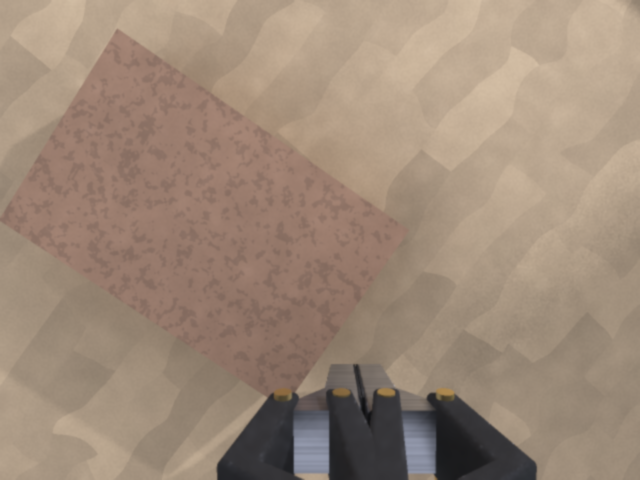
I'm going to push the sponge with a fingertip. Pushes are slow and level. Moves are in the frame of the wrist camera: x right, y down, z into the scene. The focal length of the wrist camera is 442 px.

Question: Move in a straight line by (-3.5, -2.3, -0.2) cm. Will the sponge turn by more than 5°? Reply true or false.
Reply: true

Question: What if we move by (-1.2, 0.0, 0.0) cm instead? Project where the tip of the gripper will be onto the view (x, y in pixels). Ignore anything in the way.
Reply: (317, 388)

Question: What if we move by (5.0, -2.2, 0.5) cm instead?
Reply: (505, 317)

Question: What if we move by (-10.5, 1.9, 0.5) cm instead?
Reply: (41, 438)

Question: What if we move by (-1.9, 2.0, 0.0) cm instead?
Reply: (296, 452)

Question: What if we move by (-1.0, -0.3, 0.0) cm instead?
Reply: (324, 378)
